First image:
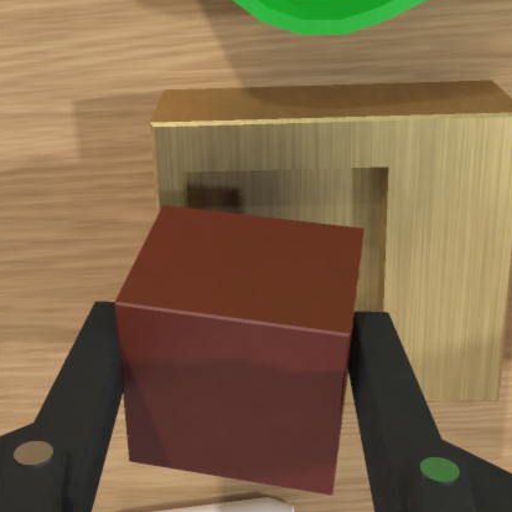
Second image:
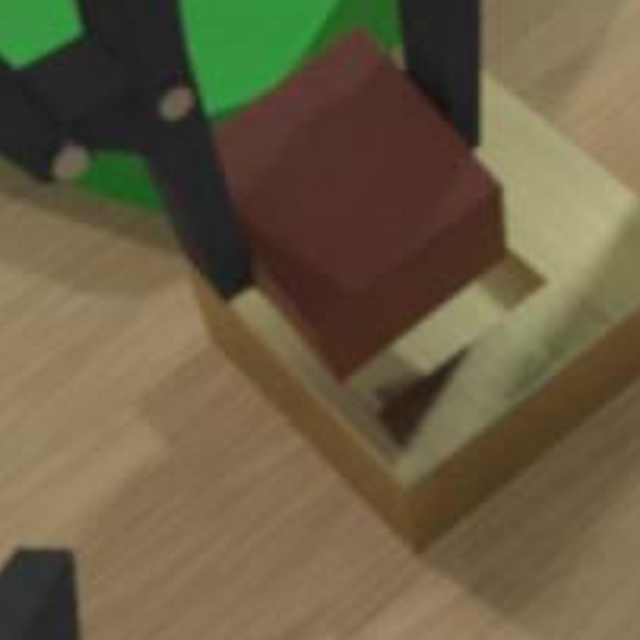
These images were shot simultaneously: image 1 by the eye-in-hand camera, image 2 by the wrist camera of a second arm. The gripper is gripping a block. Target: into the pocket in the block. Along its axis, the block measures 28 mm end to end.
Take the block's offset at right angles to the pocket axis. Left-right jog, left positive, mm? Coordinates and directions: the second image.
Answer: -5 mm

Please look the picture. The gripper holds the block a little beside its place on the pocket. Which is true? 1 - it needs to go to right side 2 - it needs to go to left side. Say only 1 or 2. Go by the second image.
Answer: 1

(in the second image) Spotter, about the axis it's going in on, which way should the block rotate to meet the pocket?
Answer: Counterclockwise

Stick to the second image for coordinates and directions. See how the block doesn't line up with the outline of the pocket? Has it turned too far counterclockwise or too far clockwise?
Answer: clockwise

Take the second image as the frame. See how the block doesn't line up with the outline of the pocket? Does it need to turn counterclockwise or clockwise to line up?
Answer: counterclockwise

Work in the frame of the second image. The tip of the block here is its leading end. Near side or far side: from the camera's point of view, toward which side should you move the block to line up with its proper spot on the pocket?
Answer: Far side

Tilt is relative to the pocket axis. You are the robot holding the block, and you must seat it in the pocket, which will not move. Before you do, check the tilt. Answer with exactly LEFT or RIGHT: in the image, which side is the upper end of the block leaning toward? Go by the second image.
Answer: LEFT

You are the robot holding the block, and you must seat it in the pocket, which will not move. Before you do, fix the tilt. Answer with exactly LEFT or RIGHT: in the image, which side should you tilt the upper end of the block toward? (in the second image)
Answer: RIGHT

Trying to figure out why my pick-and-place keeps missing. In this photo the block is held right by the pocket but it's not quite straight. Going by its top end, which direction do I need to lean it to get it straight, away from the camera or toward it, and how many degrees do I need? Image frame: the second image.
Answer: Away from the camera, 15°

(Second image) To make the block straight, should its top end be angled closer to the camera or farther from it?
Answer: It should be angled farther from the camera.

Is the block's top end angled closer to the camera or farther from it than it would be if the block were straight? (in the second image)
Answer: It's angled closer to the camera.
